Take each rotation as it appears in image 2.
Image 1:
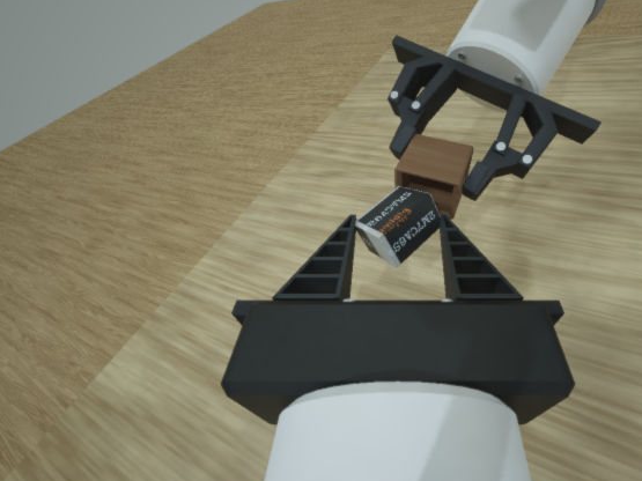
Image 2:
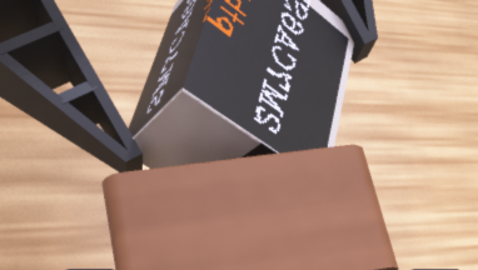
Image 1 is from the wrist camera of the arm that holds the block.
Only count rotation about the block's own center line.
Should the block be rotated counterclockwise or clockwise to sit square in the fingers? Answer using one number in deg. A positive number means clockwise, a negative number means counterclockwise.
-35
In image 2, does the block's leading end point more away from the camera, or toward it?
toward
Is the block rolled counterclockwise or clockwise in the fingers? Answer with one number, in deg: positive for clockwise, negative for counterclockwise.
35
